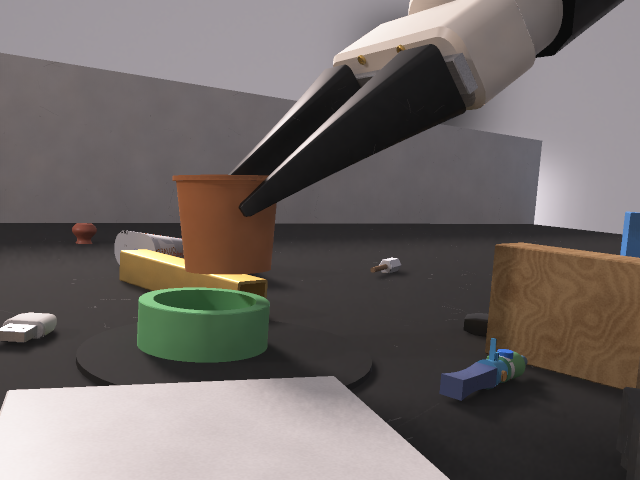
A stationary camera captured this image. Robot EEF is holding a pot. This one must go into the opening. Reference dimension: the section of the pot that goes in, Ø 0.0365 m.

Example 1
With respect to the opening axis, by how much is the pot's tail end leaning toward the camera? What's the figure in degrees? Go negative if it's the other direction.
-2.4

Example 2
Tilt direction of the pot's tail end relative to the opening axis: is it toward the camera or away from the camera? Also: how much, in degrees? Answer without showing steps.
away, 2.4 degrees

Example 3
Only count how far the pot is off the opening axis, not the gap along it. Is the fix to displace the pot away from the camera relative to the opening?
No

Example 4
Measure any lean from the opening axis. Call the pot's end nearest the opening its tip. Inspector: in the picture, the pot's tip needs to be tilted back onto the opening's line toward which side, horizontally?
Left

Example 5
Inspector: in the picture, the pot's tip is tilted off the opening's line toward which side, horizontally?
Right
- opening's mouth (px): x=205, y=299
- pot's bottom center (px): x=228, y=269
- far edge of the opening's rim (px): x=206, y=289
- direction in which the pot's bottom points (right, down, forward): [0.00, 1.00, 0.07]
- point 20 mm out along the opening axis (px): x=207, y=252
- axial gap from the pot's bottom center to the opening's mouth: 12.3 mm
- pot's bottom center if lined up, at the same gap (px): x=207, y=270
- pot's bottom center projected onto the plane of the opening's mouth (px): x=227, y=297
